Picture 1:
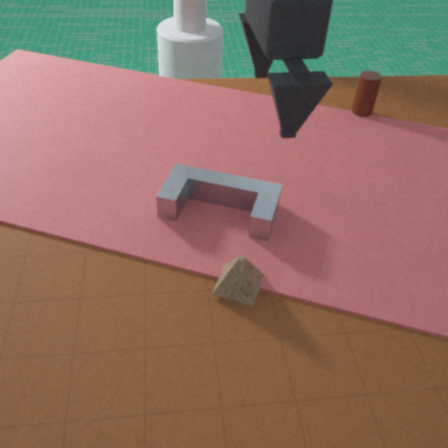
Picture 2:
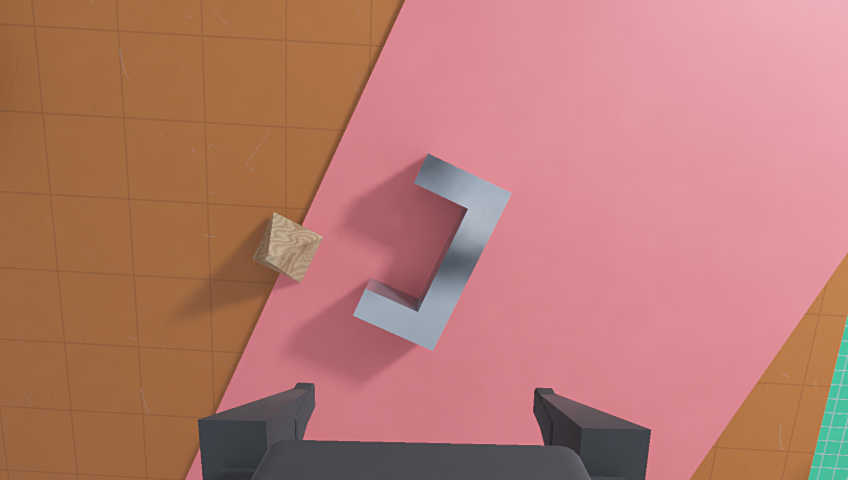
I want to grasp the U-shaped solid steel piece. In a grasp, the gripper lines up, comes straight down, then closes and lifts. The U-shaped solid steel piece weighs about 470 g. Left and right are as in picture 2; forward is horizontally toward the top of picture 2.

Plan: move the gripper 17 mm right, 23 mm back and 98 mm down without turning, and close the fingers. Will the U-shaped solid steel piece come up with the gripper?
No.

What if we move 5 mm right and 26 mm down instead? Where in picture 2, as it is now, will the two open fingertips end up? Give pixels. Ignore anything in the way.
(342, 362) and (529, 366)

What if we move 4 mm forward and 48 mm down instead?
(341, 333) and (508, 336)

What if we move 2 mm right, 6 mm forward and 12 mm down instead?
(327, 363) and (531, 368)

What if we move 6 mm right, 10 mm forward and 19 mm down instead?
(342, 346) and (538, 350)
